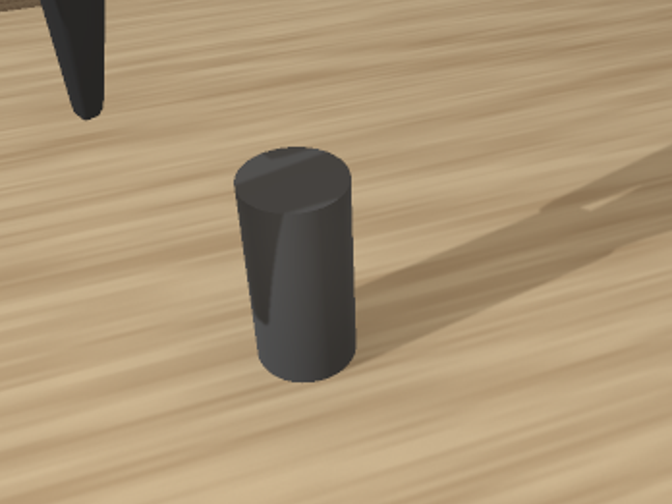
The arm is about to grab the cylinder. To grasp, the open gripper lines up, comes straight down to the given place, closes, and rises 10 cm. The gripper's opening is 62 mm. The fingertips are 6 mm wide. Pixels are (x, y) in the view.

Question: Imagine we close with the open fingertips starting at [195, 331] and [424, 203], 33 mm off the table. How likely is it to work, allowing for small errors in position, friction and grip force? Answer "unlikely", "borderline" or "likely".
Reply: borderline
